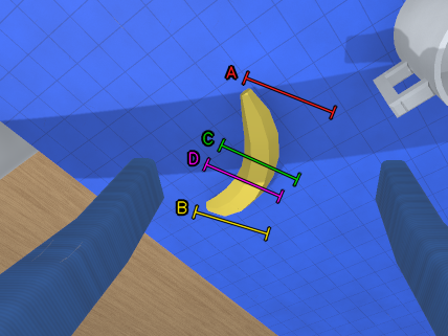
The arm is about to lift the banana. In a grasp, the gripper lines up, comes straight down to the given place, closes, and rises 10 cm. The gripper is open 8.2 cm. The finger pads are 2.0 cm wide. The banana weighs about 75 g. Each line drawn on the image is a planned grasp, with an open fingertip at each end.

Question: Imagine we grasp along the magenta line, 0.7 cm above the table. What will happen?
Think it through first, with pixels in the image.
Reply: Open fingertips: [206, 164] and [280, 196]
Way in: clear.
The fingers overlap it by 2.0 cm from their tips.
Width at the pads: 3.3 cm
Once gripped, the pads press on it about 5° from head-on.
Weight: about 75 g
Center of mass: [249, 167], 2.2 cm horizontally from the middle of where it's gripped
The pads can hold that.
Answer: It's held firmly, and lifts cleanly.
